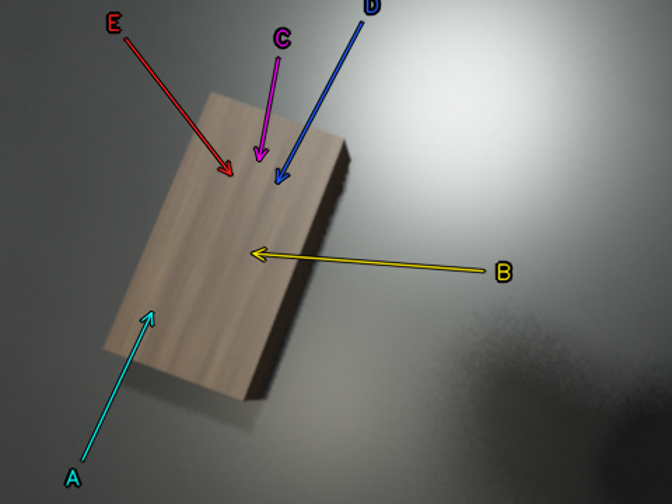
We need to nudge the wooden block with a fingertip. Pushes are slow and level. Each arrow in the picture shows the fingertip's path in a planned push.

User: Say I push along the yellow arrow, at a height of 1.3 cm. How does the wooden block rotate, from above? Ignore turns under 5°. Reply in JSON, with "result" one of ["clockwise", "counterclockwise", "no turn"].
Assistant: {"result": "no turn"}
